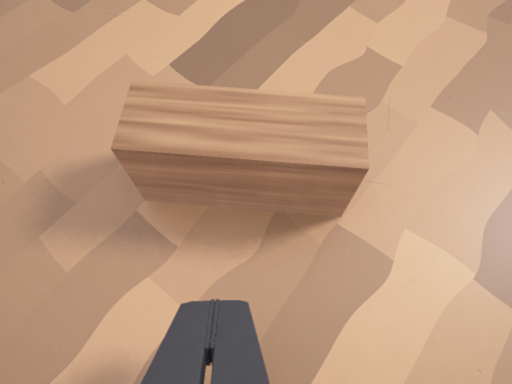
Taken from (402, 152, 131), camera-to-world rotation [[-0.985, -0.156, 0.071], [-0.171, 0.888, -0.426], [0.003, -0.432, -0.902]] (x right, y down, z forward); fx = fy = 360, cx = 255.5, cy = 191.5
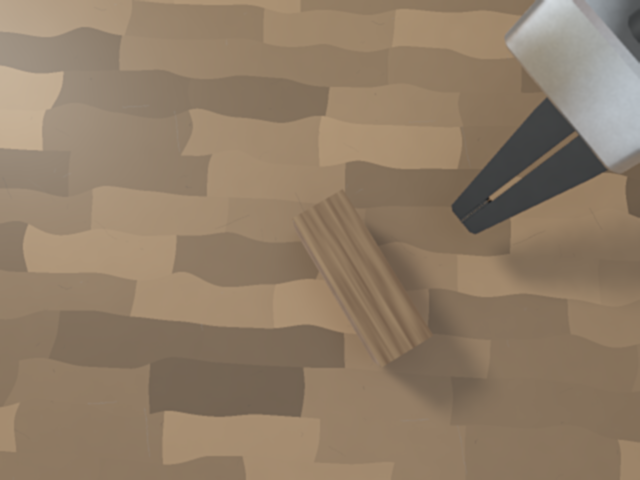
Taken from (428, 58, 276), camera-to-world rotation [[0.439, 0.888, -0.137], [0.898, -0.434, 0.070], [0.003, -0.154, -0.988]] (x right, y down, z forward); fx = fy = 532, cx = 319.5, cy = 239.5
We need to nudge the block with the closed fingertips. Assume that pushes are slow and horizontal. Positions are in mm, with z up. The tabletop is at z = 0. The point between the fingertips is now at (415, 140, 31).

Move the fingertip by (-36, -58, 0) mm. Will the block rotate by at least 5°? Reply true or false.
true
